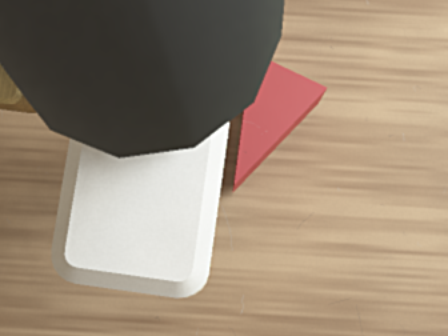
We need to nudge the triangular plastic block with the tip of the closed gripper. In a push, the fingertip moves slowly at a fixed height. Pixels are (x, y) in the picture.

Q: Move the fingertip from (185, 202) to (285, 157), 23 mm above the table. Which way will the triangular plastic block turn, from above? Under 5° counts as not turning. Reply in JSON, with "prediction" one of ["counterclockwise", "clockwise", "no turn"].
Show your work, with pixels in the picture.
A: In the picture, it goes mostly right.
The center of mass is at (269, 114).
The push's line passes below the center of mass.
Pushing right, below the center of mass, turns it counterclockwise.
Answer: {"prediction": "counterclockwise"}
